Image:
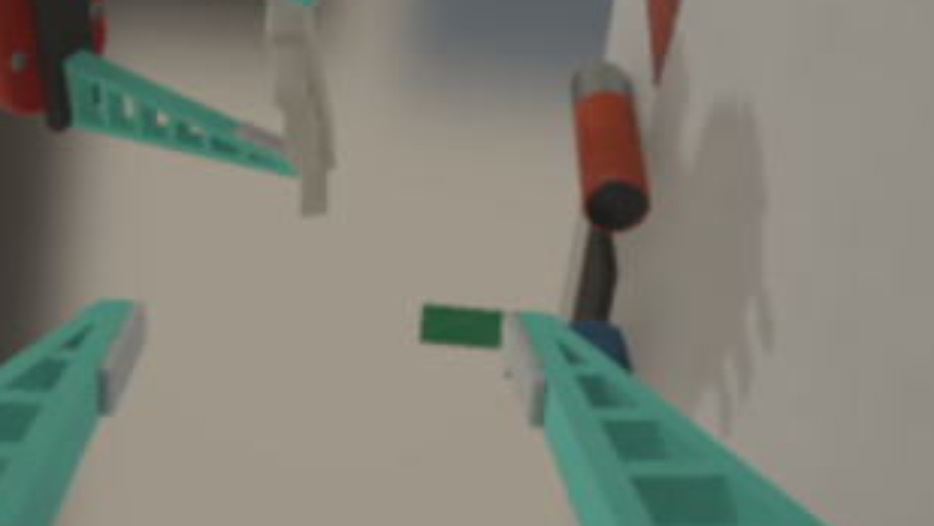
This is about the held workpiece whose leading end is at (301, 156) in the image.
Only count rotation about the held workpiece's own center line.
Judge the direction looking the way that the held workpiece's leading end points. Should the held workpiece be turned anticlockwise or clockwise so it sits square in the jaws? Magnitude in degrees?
Anticlockwise, 10°

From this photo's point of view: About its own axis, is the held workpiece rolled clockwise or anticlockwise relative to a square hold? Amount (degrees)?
Anticlockwise, 10°
